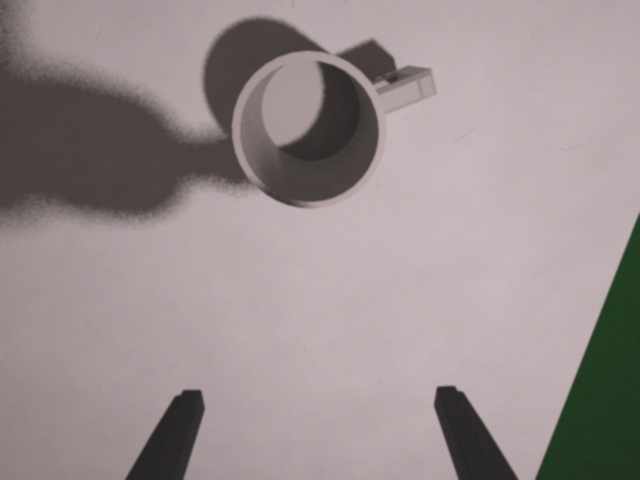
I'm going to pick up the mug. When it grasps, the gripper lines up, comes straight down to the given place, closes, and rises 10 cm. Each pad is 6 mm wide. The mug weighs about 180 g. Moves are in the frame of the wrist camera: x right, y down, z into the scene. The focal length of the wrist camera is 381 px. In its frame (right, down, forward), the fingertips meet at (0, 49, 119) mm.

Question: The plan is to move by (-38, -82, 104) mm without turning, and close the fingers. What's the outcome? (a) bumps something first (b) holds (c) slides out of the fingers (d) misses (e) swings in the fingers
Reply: a

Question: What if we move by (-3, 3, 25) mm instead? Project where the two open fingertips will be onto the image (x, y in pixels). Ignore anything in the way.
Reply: (217, 379) and (407, 376)
